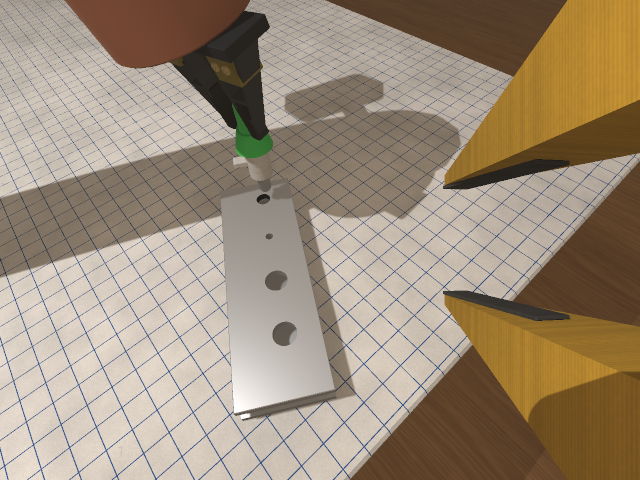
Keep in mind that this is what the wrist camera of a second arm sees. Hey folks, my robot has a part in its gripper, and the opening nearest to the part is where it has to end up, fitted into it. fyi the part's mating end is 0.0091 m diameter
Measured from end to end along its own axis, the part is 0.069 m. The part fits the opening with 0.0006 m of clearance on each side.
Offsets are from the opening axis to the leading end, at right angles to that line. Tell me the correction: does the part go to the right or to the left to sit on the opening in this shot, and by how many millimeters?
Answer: To the left, 3.7 millimeters
